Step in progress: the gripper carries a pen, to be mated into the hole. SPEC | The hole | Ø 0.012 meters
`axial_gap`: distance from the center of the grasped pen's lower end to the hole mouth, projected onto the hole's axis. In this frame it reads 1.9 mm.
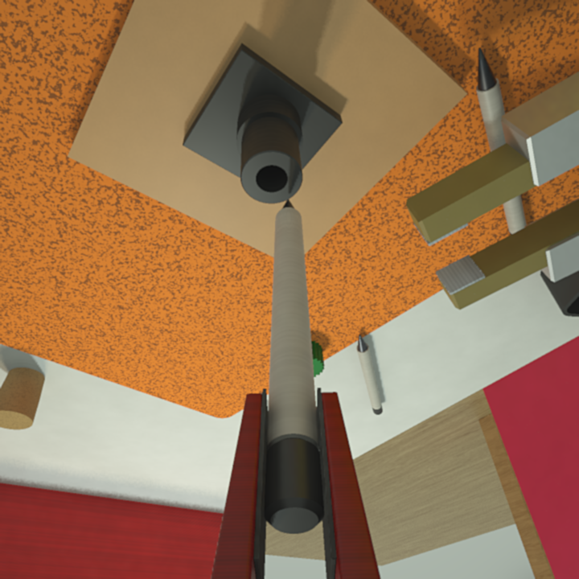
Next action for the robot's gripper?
Tilt the pen's tail end 15 degrees to the far side, pivoting on its leading end. Move the pen 5.6 mm left and 8.7 mm to the near side. Then push it straight in.
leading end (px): x=288, y=200
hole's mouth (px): x=271, y=179
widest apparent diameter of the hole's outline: 32 px
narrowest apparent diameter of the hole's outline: 27 px
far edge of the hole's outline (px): x=272, y=192
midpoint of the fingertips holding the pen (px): x=292, y=412
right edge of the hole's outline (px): x=287, y=178
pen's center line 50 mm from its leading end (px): x=289, y=267
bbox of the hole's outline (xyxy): [255, 165, 287, 192]
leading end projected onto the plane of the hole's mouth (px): x=287, y=197
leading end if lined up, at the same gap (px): x=271, y=182
